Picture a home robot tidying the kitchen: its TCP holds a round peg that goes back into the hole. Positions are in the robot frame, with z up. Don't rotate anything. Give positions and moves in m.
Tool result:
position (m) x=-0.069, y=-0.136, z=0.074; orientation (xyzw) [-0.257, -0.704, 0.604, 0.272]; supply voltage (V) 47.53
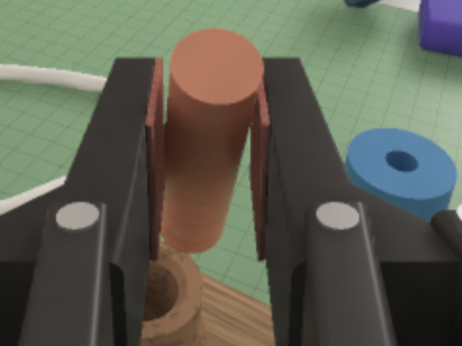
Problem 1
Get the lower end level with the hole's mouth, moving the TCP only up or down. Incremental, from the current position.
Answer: x=0.000, y=0.000, z=-0.009
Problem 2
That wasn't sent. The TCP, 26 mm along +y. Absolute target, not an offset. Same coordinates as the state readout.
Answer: x=-0.069, y=-0.110, z=0.074
